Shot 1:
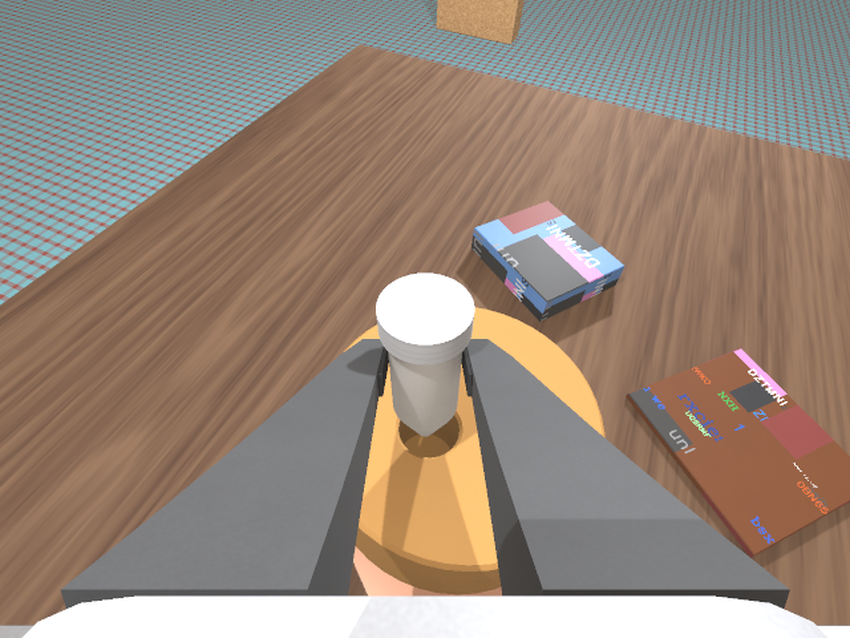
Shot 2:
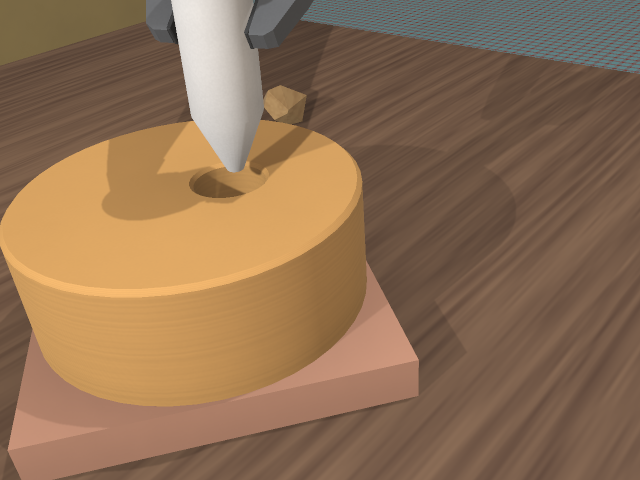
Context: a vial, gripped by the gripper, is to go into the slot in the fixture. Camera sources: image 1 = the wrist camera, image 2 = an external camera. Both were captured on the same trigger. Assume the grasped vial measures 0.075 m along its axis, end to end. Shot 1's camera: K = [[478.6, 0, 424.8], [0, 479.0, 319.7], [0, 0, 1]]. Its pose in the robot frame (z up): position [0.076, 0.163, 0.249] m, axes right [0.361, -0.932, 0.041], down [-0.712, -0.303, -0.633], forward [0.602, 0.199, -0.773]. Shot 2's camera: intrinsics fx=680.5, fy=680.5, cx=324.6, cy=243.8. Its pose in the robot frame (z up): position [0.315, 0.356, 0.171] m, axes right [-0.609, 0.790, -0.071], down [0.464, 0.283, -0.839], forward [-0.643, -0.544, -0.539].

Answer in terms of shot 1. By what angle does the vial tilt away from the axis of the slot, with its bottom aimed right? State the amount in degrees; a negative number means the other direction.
3
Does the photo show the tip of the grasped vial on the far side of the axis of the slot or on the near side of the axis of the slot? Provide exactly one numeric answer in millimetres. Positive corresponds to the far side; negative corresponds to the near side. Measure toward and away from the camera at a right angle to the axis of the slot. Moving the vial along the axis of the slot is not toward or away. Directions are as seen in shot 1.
-3.0
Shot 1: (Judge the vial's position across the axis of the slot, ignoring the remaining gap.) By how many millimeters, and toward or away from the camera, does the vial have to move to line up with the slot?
3.0 mm away from the camera.
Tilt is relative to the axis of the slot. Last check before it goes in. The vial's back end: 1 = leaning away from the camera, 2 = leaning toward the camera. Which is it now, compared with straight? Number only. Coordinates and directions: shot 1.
1
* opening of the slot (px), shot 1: [429, 427]
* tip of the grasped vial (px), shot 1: [425, 429]
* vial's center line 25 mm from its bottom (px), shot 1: [425, 397]
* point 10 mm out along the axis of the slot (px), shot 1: [430, 416]
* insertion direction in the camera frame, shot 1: [-0.04, 0.63, 0.77]
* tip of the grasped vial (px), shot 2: [235, 168]
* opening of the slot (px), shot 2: [229, 178]
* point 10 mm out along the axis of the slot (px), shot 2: [225, 153]
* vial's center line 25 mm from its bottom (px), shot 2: [226, 103]
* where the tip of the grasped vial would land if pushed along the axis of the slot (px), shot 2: [236, 175]
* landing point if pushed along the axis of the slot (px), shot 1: [424, 433]
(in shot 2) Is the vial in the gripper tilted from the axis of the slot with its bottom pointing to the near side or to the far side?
far side
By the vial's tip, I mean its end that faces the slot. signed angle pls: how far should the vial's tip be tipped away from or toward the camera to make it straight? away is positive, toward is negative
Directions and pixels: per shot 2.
-3°
